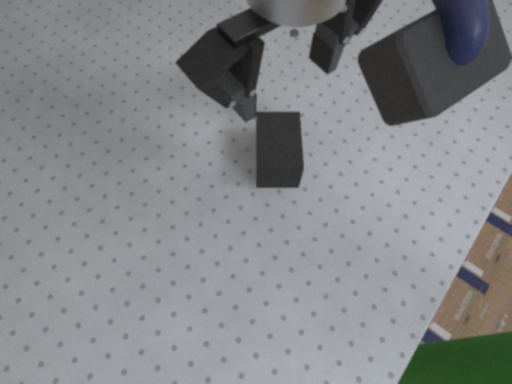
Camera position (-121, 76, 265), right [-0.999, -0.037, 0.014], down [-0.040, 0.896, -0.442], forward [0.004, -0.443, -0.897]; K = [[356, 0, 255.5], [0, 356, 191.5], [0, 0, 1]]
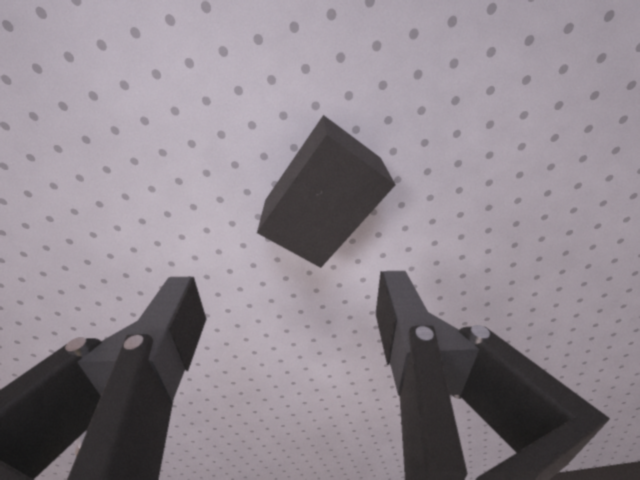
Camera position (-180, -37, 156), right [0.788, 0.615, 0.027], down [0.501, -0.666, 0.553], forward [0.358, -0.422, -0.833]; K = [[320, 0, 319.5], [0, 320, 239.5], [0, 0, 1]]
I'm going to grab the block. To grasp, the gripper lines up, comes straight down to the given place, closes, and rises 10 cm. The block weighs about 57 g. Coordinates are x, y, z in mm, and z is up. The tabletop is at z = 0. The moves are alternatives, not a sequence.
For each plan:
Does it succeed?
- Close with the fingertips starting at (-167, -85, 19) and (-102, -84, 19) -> Yes.
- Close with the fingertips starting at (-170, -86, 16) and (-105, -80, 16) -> Yes.
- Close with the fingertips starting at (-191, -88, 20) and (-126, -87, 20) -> No.
